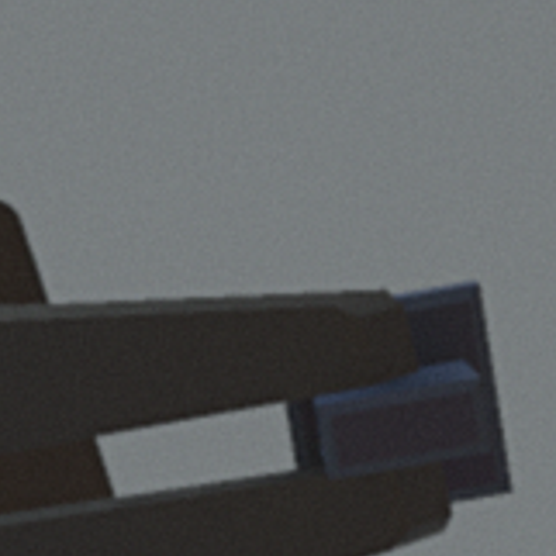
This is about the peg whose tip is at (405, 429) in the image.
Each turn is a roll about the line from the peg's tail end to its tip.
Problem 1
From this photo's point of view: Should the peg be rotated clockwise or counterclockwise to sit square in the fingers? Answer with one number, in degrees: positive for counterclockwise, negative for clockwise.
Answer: +4
